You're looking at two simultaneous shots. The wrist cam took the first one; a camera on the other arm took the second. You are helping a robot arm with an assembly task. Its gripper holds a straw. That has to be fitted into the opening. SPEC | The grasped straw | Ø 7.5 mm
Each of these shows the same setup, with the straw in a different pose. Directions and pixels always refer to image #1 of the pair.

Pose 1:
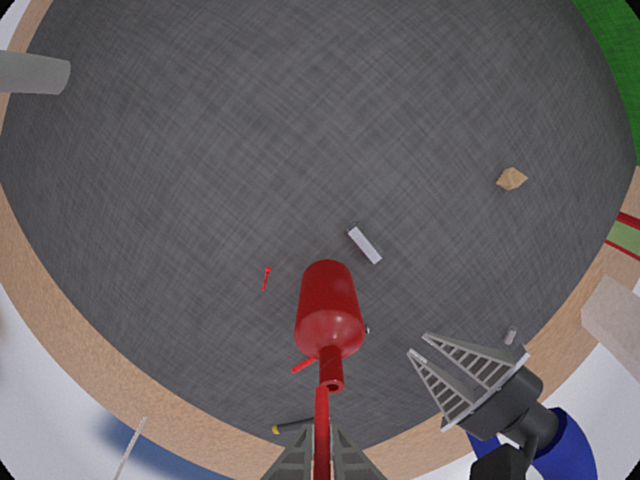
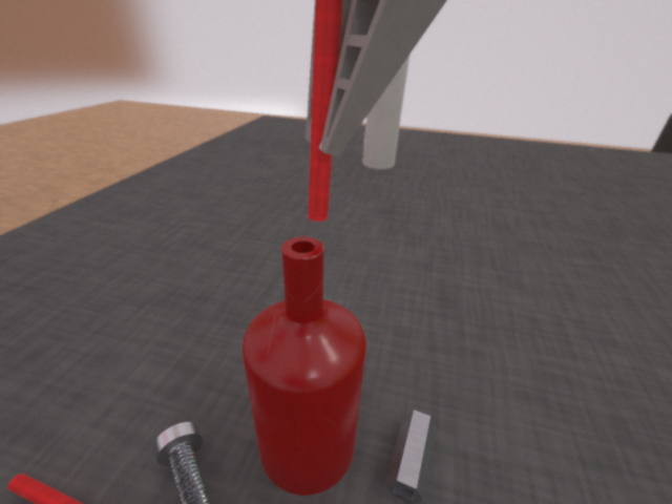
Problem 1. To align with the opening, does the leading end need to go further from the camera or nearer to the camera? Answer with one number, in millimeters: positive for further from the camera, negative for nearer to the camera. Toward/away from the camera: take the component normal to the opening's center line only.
9.0

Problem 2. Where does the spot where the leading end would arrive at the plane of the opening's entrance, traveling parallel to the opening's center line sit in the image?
[321, 379]

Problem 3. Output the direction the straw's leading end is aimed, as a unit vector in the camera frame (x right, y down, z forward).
[0.00, -0.29, 0.96]

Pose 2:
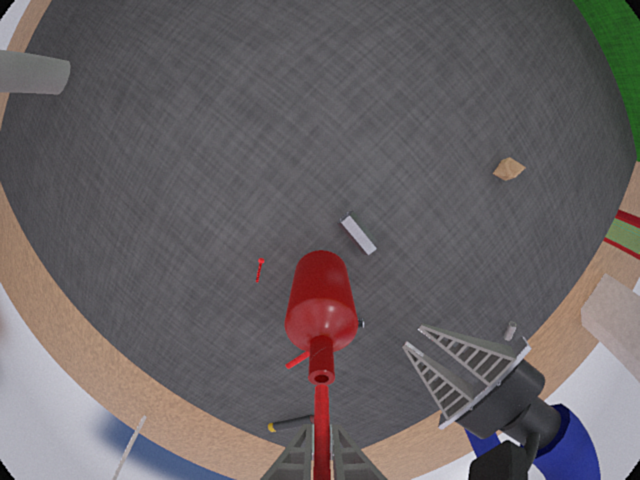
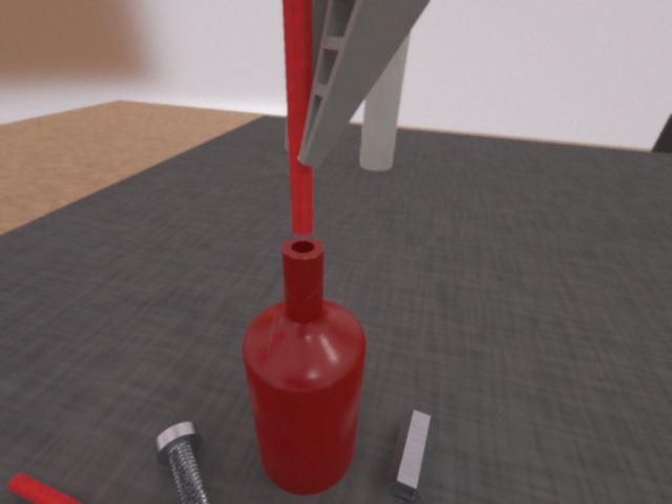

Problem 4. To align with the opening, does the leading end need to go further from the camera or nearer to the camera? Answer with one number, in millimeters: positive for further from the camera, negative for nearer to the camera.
0.0

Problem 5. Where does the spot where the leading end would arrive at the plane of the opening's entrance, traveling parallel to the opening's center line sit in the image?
[321, 378]

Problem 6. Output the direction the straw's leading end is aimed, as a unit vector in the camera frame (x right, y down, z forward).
[0.00, -0.33, 0.94]

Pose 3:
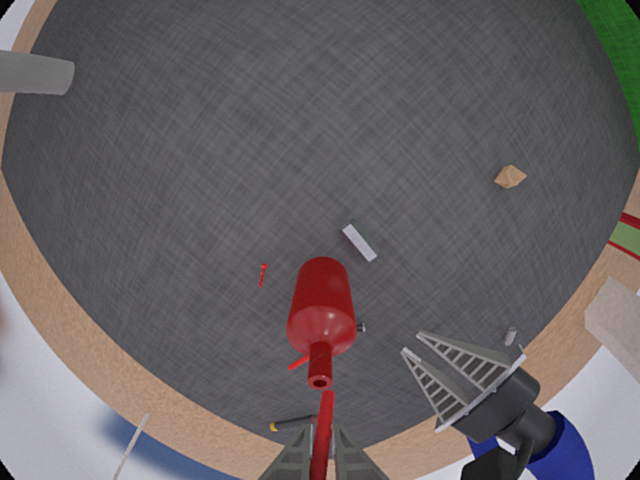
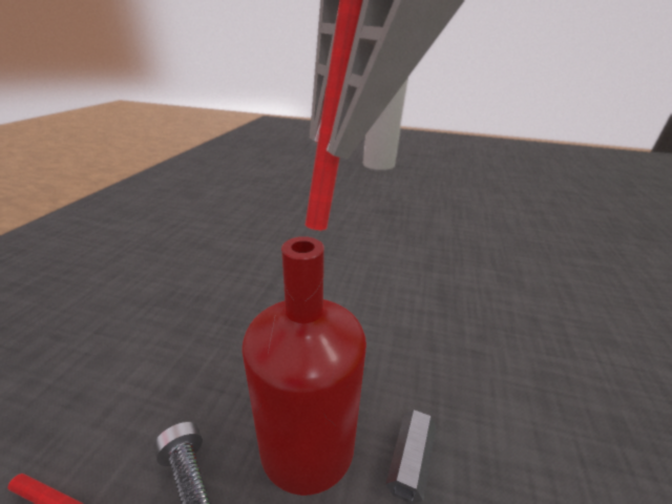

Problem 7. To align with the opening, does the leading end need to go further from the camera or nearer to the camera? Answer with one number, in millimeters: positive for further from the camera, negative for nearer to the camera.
3.0

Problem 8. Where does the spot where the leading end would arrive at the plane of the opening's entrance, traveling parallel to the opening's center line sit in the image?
[328, 380]

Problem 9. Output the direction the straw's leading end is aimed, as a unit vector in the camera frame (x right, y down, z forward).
[0.10, -0.13, 0.99]

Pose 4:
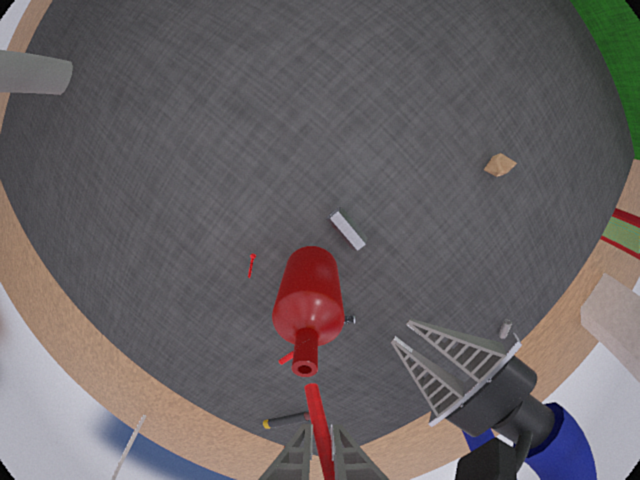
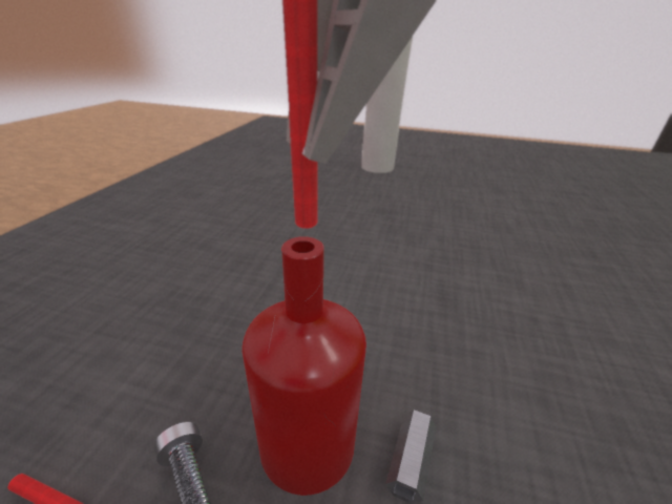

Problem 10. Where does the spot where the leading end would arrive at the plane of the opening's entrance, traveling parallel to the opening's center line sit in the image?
[311, 370]

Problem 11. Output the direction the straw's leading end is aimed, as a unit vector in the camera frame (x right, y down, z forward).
[-0.19, -0.41, 0.89]

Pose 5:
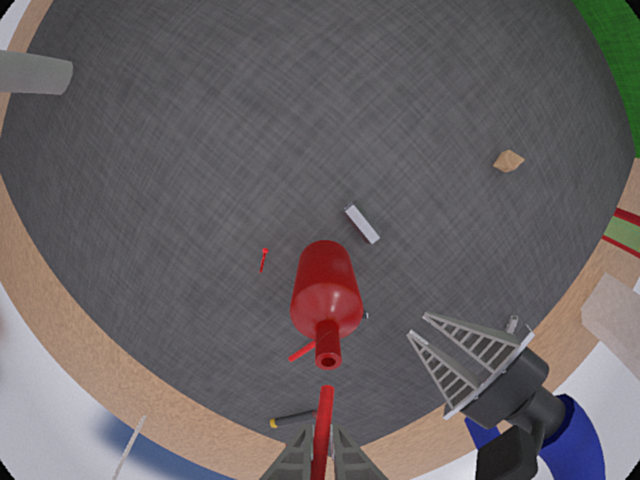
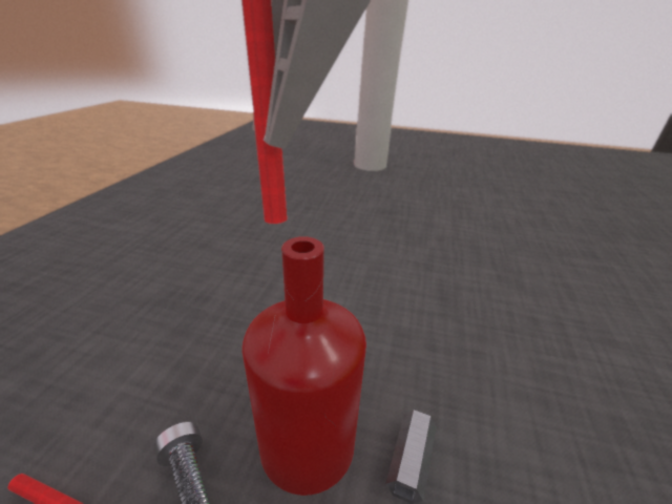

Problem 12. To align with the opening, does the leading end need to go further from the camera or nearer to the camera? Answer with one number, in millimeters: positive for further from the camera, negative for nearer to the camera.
-9.3

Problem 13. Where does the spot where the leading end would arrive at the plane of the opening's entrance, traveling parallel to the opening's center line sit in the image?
[327, 372]

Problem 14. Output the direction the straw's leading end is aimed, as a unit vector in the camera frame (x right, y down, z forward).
[0.11, -0.31, 0.94]
